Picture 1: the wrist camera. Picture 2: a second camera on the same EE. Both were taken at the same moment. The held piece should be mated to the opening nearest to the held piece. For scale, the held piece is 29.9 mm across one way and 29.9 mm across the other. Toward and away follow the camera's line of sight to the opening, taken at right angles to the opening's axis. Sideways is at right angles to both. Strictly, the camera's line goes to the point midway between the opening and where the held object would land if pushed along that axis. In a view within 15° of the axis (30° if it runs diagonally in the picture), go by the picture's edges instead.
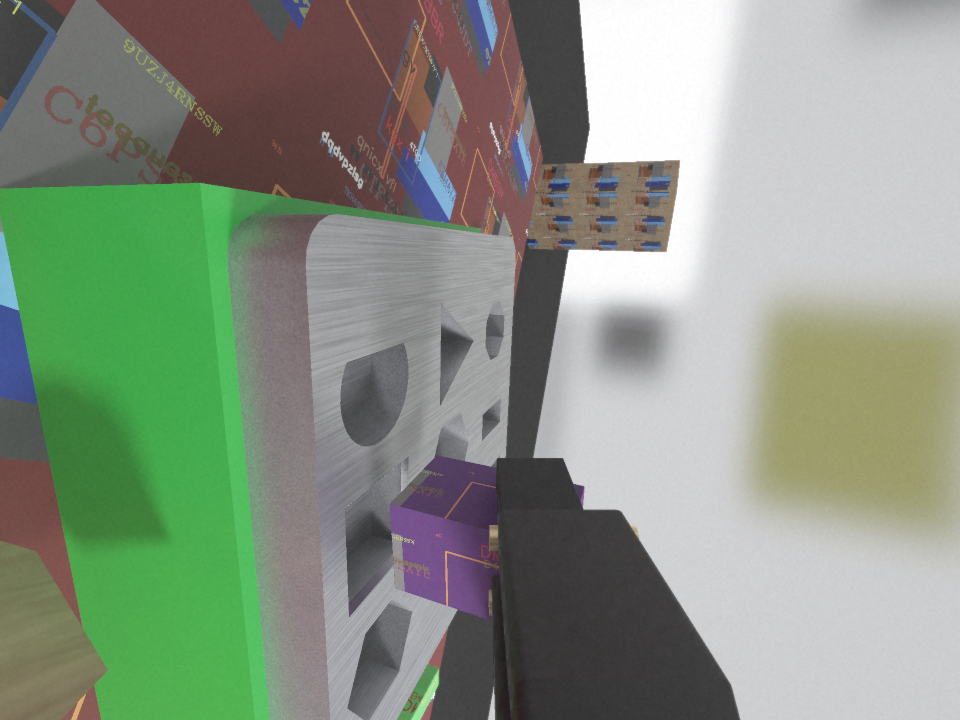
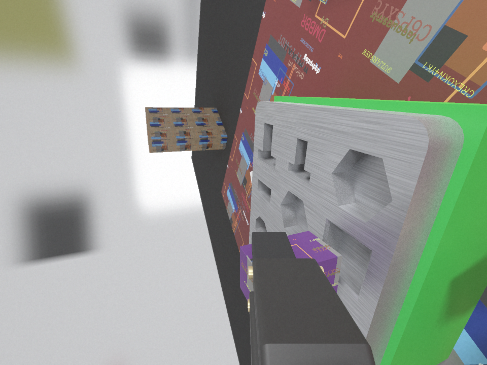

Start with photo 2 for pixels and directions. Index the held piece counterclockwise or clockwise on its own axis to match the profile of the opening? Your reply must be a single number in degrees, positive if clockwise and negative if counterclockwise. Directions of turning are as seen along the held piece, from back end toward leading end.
+4
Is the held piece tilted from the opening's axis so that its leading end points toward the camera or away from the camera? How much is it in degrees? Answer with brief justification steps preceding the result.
Leading end at (321, 262)
50 mm back along its center line: (250, 283)
If it were straight, that would be at (249, 281)
The difference has a component of 0.3 px toward the camera
At about 0.54 px/mm, that's 0.3 / 0.54 = 0.6 mm
Its back end leans asin(0.6 / 50) = 1° that way, so its leading end points away from the camera
Answer: 1 degree away
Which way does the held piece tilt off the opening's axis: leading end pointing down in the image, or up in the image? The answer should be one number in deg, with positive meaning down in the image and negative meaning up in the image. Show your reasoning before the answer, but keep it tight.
Leading end at (321, 262)
50 mm back along its center line: (250, 283)
If it were straight, that would be at (249, 281)
The difference has a component of 1.6 px down in the image
At about 1.94 px/mm, that's 1.6 / 1.94 = 0.8 mm
Its back end leans asin(0.8 / 50) = 1° that way, so its leading end points up in the image
Answer: -1
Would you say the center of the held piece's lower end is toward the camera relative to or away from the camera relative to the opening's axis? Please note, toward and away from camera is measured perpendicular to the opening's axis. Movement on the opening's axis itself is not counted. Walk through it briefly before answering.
Photo 2: leading end at (321, 262), opening at (341, 257)
Photo 1: leading end at (416, 517), opening at (381, 530)
Let g be the gap along the axis, d the offset away from photo 2's camera, and s the offset downward in photo 2
s ≈ -0.1 mm
In photo 2 it looks 12.3 mm out along the axis: 0.78 g + 0.63 d = 12.3
In photo 1 it looks -6.4 mm across the axis (down is positive): -1.0 d - 0.07 s = -6.4
Solving: g = 10.6 mm, d = 6.4 mm
Answer: away
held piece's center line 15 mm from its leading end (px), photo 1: (458, 528)
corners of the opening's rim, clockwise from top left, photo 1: (349, 511), (405, 463), (406, 544), (352, 607)
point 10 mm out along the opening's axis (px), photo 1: (408, 537)
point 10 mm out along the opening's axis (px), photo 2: (328, 260)
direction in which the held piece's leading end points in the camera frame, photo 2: [0.93, -0.11, 0.36]
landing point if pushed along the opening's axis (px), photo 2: (334, 258)
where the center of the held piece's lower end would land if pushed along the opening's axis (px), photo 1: (388, 510)
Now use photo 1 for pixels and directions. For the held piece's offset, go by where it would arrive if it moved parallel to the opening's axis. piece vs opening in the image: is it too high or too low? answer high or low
high
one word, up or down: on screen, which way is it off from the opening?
up
